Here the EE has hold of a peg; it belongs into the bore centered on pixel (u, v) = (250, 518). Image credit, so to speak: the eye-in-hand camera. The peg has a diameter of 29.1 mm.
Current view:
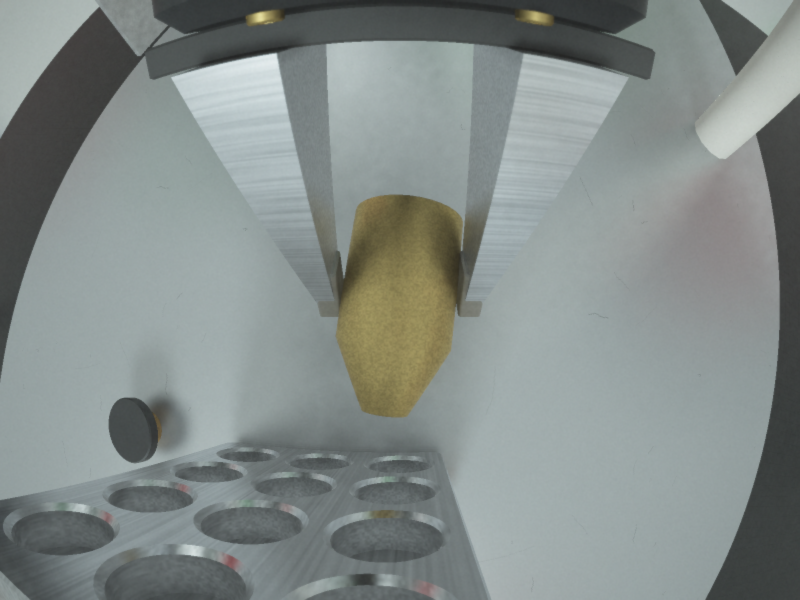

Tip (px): (384, 412)
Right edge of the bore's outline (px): (302, 520)
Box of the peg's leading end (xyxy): [361, 408, 407, 417]
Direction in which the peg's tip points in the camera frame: [-0.12, 0.98, -0.17]
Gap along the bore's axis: 35.8 mm
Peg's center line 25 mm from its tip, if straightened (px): (383, 314)
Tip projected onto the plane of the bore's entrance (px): (387, 540)

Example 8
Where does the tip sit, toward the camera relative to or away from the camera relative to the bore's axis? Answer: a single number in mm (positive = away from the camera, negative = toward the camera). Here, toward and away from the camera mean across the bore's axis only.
-17.6

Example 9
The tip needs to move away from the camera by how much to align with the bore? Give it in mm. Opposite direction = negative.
17.6

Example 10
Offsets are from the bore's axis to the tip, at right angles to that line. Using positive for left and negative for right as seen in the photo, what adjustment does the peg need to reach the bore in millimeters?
+37.9 mm

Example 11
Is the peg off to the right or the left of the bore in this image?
The right

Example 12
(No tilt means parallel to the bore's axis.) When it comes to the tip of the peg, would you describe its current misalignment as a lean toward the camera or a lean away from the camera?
Away

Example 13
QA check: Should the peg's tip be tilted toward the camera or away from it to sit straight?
The tip should be tilted 4° toward the camera.

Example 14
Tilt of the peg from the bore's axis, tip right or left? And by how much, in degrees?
7° left

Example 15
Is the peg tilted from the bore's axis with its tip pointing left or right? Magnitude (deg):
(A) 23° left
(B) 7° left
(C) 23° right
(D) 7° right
B
